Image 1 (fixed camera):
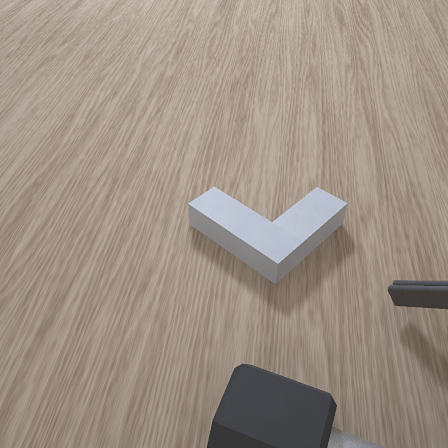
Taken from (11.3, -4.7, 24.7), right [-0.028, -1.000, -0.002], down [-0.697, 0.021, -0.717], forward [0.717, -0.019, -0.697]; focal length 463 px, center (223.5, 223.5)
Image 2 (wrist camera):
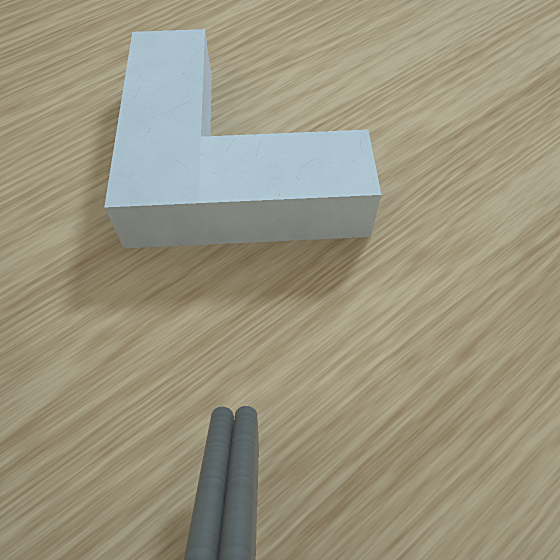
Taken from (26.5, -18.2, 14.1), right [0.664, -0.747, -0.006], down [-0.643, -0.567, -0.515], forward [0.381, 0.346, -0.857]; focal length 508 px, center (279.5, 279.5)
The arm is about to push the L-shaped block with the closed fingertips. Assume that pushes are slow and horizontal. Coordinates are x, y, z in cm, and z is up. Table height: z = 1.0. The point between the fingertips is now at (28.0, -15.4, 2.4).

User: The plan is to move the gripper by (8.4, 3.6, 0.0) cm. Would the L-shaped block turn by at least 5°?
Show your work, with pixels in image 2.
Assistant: The push goes from (235, 432) to (338, 155).
In image 2, it goes mostly up.
The center of mass is at (211, 151). Projected to the push's height, it's at (210, 143).
The push's line passes right of the center of mass.
Pushing up, right of the center of mass, turns it counterclockwise.
Answer: Yes

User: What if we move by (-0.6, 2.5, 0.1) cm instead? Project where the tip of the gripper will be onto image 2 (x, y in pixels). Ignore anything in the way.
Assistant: (144, 380)

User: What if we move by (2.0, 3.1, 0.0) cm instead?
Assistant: (202, 296)

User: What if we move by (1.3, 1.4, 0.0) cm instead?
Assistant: (231, 355)
